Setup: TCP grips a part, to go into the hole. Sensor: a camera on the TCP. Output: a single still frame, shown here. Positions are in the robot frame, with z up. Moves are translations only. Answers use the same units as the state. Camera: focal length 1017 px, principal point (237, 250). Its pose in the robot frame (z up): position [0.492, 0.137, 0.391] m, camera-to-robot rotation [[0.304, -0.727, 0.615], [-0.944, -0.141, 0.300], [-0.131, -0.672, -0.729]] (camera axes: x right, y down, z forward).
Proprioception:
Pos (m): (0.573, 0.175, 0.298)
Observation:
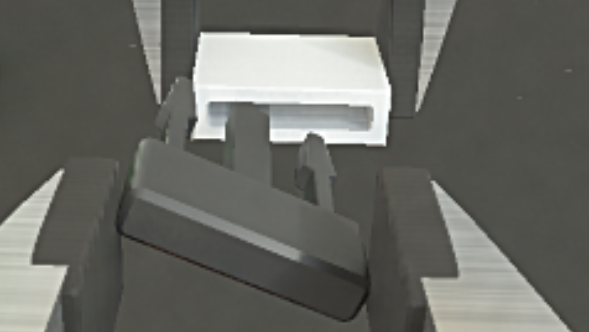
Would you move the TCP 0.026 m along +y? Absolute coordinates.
(0.573, 0.201, 0.298)
